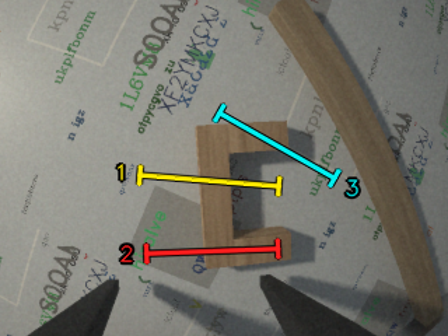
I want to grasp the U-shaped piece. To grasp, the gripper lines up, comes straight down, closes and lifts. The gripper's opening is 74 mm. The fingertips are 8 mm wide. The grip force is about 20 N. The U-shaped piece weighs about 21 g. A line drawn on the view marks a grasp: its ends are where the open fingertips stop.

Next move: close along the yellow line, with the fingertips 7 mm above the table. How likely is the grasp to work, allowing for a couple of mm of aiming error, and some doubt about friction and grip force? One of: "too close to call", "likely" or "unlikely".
likely
